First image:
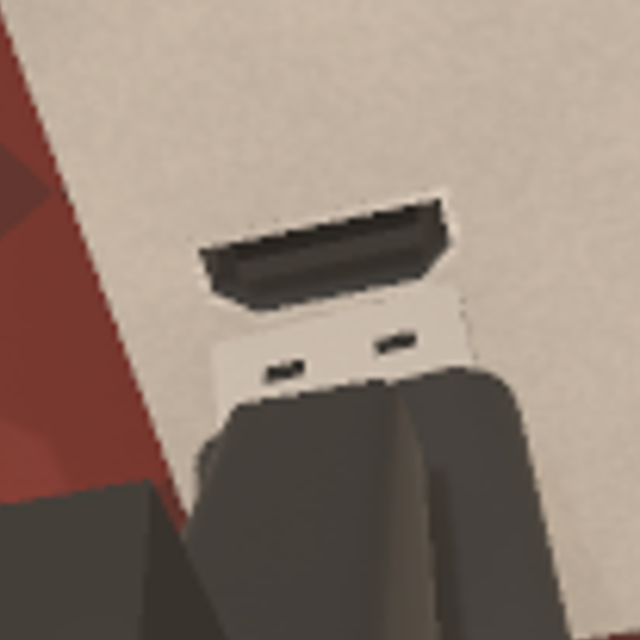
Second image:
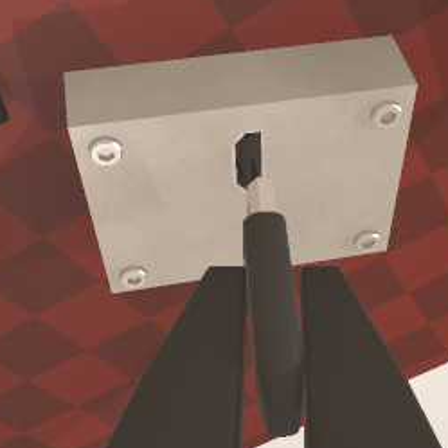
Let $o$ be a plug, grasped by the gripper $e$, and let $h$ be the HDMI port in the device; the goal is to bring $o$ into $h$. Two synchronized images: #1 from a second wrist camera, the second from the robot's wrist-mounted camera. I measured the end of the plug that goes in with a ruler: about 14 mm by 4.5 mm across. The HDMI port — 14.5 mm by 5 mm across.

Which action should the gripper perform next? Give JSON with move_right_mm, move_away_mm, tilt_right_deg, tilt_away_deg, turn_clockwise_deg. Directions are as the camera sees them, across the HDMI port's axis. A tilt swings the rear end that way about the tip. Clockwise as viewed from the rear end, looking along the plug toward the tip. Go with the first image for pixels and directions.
{"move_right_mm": -1.1, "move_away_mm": 0.5, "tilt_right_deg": -7, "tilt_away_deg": -4, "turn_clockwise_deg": 0}
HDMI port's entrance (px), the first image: [329, 260]
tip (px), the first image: [343, 341]
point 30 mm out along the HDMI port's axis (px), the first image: [309, 570]
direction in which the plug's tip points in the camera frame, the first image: [-0.11, -0.69, 0.72]
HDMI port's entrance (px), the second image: [248, 162]
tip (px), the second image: [259, 201]
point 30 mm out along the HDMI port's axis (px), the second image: [281, 281]
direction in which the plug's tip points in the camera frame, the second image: [-0.11, -0.85, 0.52]
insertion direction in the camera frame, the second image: [-0.22, -0.78, 0.58]
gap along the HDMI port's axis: 9.6 mm
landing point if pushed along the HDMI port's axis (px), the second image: [249, 167]
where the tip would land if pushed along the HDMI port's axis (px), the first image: [347, 254]

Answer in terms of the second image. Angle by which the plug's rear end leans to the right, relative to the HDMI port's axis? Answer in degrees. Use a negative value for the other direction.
-7

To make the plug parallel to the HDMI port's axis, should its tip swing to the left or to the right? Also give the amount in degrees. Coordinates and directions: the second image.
7° left

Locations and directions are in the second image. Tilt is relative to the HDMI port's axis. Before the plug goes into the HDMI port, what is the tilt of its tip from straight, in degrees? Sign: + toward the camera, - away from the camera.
+4°

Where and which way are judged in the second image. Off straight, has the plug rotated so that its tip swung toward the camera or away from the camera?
Toward the camera
